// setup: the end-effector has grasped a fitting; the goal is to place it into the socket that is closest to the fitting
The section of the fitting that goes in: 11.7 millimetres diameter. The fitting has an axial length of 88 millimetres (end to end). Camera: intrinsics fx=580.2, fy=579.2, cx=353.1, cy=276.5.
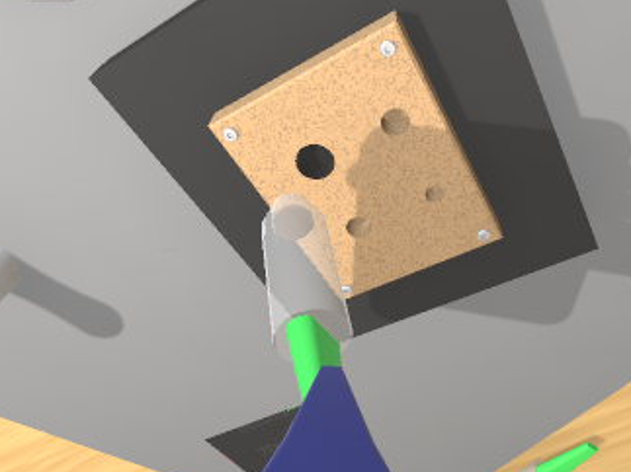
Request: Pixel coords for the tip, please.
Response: (290, 208)
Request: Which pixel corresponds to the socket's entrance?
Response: (315, 162)
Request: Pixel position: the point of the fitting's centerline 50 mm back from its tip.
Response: (311, 330)
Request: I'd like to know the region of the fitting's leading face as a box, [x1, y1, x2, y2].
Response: [271, 192, 309, 223]
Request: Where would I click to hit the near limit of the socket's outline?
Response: (319, 144)
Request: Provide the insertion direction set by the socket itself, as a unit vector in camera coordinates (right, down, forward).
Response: [0.04, -0.64, 0.77]
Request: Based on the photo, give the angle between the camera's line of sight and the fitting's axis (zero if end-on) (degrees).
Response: 35°
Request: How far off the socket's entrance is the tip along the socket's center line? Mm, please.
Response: 29 mm
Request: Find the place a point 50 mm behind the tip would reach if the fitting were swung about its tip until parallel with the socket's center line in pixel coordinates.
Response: (262, 328)
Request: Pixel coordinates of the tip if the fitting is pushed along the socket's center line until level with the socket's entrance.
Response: (301, 159)
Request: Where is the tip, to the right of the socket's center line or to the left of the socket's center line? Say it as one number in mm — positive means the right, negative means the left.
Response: -5
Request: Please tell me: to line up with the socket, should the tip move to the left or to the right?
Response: right
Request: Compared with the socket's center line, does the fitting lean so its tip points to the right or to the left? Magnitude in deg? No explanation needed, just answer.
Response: left, 13°
